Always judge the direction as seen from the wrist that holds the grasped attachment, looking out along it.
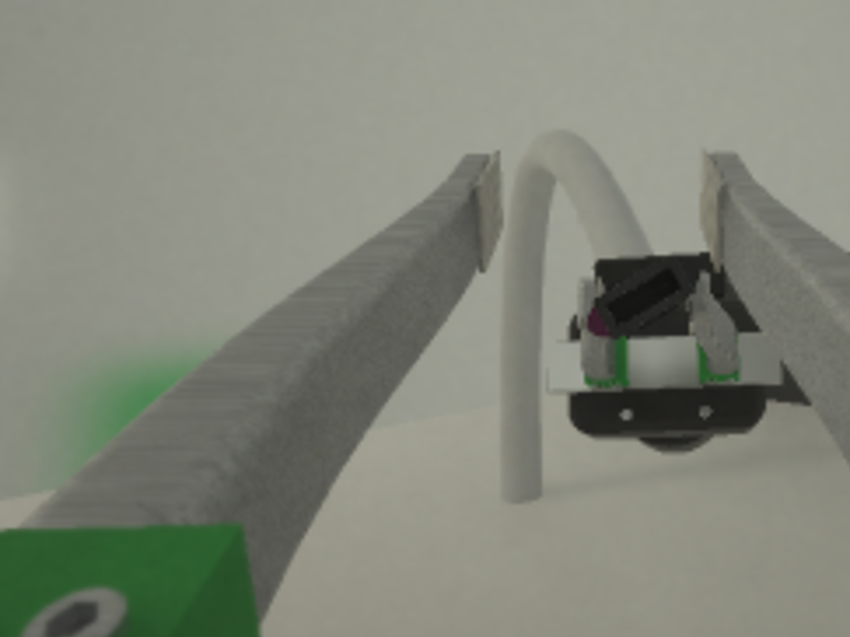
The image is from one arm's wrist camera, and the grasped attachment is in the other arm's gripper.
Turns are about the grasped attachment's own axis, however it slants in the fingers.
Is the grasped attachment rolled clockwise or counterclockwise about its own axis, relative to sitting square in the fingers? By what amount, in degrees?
clockwise, 27 deg
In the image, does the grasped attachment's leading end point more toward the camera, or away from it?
toward
